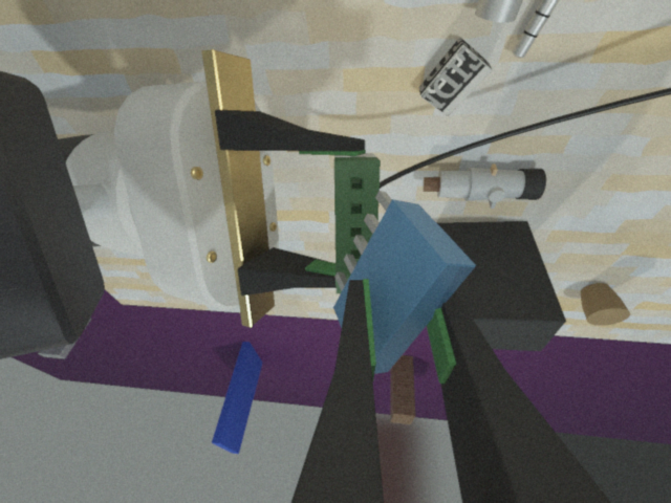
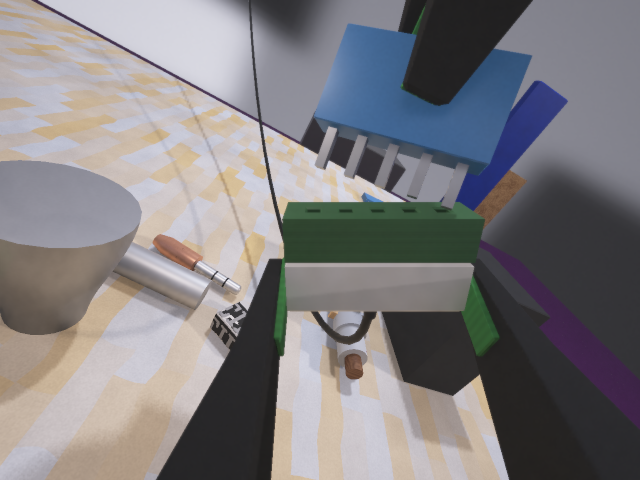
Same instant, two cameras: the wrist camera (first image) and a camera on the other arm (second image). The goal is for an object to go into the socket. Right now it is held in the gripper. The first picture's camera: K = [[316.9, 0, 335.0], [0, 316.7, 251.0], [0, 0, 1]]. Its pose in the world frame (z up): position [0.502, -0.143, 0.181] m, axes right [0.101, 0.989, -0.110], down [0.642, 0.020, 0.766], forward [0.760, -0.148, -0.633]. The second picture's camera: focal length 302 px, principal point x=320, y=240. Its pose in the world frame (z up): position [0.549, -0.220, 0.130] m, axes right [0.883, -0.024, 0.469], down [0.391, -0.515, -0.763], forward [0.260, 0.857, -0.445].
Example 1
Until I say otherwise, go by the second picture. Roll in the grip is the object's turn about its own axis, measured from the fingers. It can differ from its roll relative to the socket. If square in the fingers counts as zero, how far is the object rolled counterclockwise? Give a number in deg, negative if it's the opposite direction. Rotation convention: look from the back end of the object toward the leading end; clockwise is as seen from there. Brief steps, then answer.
Across its leading end, its midline runs from x=315, y=166 to x=451, y=209
Square in the fingers, that would run from x=313, y=159 to x=441, y=212
So it's rolled about 24° clockwise
Final answer: -24
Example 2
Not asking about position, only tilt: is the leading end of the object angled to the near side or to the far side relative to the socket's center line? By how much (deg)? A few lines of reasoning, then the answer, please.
If it were straight, the object would be seen about 77° from end-on
It's seen about 101° from end-on
Its back end leans 101 - 77 = 24° to the far side, so its leading end points to the near side
Final answer: 24° to the near side
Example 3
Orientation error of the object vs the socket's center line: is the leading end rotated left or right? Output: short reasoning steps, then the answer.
Leading end at x=379, y=186
20 mm back along its center line: x=409, y=107
If it were straight, that would be at x=386, y=94
The difference has a component of 25.2 px right
At about 4.52 px/mm, that's 25.2 / 4.52 = 5.6 mm
Its back end leans asin(5.6 / 20) = 16° that way, so its leading end points left
Final answer: Left
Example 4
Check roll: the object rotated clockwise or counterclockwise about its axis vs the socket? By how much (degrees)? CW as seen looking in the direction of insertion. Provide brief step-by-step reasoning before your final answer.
Across its leading end, its midline runs from x=315, y=166 to x=451, y=209
Matched to the socket, that would run from x=312, y=160 to x=443, y=211
So it's rolled about 20° clockwise
Final answer: 20° clockwise
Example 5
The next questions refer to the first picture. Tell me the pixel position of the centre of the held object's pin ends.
x=358, y=238
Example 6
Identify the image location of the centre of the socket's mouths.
x=356, y=232
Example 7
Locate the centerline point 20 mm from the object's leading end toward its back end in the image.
x=386, y=284
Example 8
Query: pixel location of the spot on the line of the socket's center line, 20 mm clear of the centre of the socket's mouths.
x=359, y=256
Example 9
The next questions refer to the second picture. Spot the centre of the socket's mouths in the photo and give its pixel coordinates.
x=378, y=209
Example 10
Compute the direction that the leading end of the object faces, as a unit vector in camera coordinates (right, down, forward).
[-0.35, 0.94, 0.04]
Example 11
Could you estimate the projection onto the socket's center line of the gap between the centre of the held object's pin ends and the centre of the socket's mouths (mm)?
5.7
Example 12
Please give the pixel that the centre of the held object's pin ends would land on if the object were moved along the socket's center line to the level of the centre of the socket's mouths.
x=377, y=209
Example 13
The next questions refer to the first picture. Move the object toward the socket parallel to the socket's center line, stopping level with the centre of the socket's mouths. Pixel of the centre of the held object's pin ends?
x=357, y=232
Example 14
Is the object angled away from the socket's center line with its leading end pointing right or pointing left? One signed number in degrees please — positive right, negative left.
-16
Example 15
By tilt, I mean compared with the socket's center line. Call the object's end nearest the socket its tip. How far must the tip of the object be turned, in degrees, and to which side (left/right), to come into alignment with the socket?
16 degrees, right
